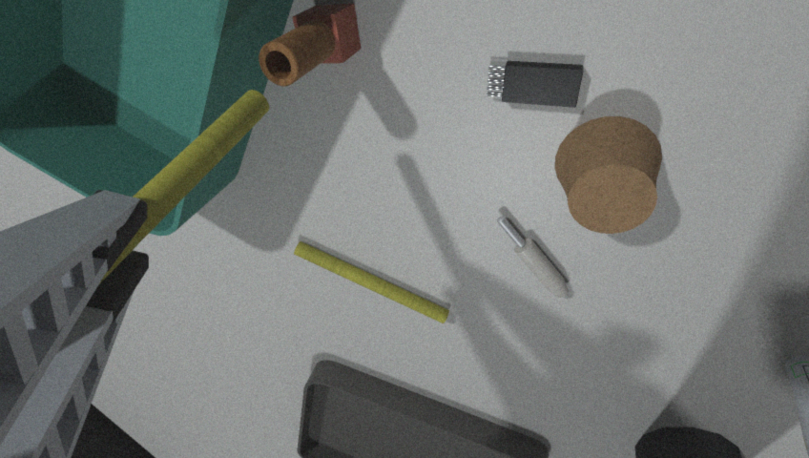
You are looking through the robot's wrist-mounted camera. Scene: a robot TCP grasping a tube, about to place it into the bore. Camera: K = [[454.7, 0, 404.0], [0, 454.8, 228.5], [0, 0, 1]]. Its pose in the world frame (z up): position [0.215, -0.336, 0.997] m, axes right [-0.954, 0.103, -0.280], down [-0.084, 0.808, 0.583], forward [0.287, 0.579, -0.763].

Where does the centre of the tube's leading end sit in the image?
[257, 102]
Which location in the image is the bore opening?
[278, 65]
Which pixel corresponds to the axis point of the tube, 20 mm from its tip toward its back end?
[219, 138]
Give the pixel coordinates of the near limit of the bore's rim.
[287, 58]
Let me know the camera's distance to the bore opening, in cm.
15.8 cm
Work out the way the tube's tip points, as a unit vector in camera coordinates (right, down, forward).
[0.33, -0.70, 0.63]
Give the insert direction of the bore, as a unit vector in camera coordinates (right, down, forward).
[0.28, -0.58, 0.76]
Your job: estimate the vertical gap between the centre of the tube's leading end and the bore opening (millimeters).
9.5
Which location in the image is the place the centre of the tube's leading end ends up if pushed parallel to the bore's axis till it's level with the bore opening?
[272, 91]
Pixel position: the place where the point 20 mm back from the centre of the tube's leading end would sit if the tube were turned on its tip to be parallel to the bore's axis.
[219, 128]
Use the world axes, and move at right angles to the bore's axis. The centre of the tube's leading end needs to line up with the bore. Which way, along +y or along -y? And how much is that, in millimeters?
8.4 mm -y
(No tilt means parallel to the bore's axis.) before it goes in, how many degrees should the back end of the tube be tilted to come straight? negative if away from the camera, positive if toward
+8°
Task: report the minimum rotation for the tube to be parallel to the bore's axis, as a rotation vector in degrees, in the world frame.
[9, -5, 0]
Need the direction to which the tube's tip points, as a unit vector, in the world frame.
[-0.08, -0.16, -0.98]
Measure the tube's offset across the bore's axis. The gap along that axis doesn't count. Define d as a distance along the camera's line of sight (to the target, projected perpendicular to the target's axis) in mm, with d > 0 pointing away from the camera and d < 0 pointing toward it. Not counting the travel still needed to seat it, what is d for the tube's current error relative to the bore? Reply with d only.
7.9
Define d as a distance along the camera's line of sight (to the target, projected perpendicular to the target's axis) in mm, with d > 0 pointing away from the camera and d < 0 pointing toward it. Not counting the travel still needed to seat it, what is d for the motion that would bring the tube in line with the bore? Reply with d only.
-7.9
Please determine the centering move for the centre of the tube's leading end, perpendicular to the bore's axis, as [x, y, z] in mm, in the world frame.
[-4.7, -8.4, 0.0]
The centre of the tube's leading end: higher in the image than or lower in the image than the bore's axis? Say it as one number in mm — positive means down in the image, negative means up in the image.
5.6
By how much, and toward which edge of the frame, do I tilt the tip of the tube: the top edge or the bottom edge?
7° toward the bottom edge
